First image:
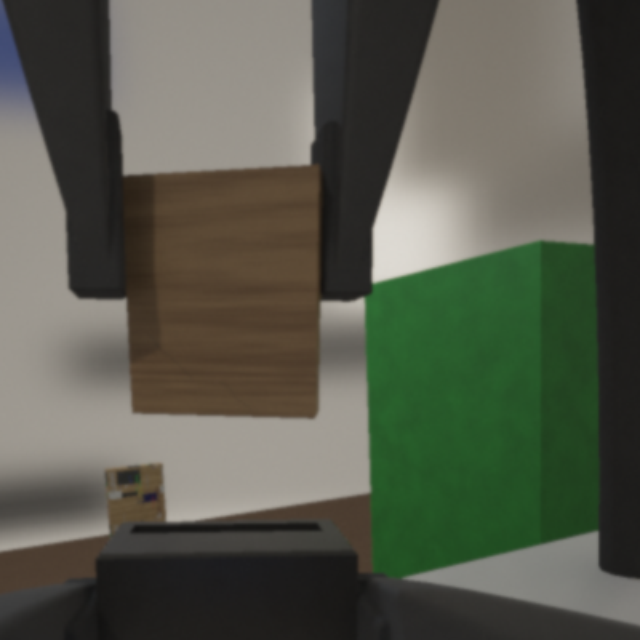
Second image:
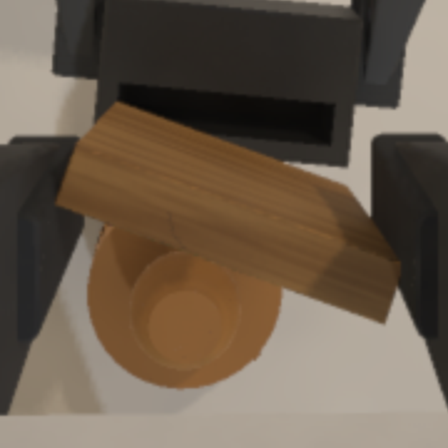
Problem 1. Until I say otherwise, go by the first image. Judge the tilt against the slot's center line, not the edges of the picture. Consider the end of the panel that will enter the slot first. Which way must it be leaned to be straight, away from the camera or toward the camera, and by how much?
Toward the camera, 6.7°
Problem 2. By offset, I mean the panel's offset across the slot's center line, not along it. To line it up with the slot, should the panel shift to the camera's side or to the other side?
the camera's side
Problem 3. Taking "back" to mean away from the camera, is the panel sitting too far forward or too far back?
too far back
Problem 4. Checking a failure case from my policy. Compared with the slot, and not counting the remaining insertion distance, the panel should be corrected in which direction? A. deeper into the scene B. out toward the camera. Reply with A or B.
B
